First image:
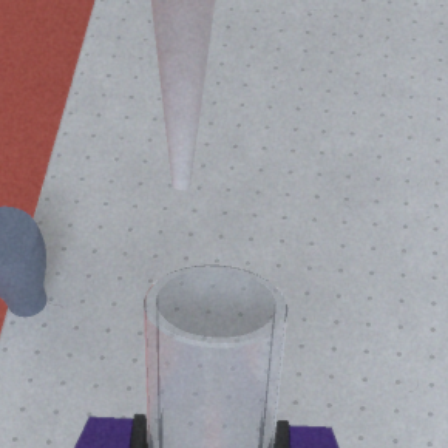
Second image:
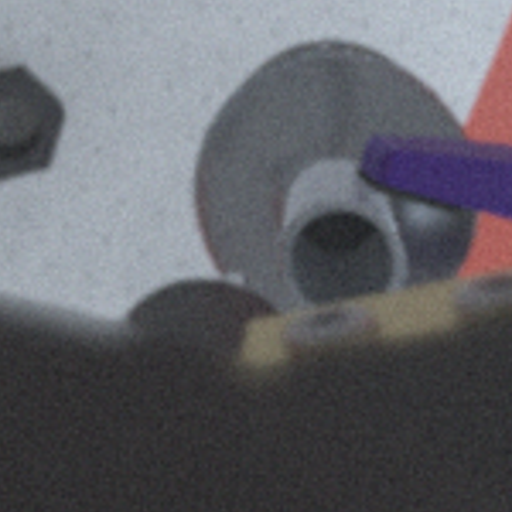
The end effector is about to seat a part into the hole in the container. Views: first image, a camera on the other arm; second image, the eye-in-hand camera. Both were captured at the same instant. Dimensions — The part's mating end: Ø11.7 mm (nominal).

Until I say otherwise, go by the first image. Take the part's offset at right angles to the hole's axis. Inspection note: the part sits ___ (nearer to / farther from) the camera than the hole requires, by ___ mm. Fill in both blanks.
Farther from, 14.2 mm
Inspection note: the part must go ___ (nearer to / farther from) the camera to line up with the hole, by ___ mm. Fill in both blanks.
Nearer to, 14.2 mm
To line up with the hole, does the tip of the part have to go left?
No
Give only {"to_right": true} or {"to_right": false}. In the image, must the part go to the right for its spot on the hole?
{"to_right": true}
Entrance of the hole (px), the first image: [216, 302]
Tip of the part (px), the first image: [181, 185]
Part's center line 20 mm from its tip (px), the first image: [182, 22]
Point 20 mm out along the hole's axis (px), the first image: [222, 148]
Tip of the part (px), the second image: [233, 281]
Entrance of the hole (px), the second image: [341, 262]
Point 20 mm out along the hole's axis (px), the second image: [344, 296]
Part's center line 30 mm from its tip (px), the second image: [216, 341]
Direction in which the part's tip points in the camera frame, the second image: [0.12, 0.04, 0.99]
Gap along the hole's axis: 8.2 mm
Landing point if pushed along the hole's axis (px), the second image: [237, 268]
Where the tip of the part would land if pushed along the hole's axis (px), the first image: [180, 241]
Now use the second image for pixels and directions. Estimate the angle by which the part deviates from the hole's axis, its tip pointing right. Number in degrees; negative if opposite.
0
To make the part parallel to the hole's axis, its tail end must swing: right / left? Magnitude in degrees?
0°
